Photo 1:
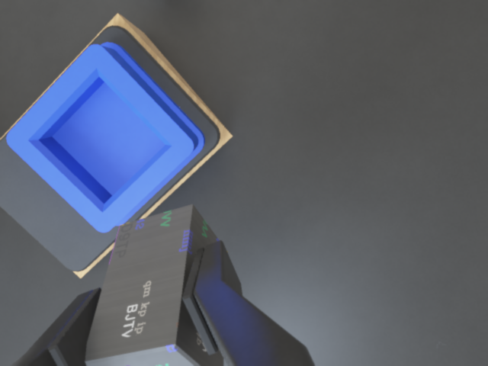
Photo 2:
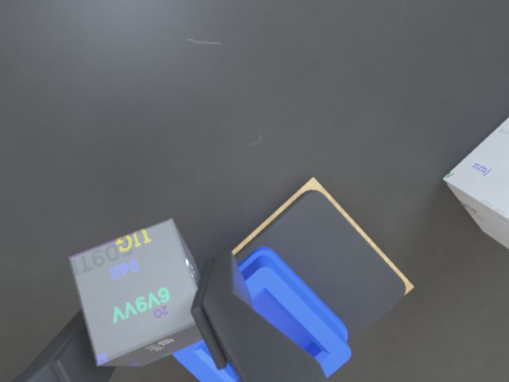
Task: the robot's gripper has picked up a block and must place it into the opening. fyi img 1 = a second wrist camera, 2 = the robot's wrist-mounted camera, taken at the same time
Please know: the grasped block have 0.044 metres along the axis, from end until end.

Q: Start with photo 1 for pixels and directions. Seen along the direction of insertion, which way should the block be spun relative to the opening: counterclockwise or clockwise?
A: It should be spun counterclockwise.

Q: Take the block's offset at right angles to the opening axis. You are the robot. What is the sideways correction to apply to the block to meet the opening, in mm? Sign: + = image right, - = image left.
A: -30.9 mm

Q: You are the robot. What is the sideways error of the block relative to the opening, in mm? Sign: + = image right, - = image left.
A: +30.9 mm

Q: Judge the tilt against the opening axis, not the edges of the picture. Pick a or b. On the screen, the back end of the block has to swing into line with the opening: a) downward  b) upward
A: b

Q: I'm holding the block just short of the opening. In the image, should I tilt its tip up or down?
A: Down

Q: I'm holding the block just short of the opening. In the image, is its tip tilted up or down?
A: Up

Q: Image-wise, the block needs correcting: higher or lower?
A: Higher

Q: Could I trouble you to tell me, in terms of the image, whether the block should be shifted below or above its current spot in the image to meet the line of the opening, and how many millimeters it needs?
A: Above, 27.9 mm
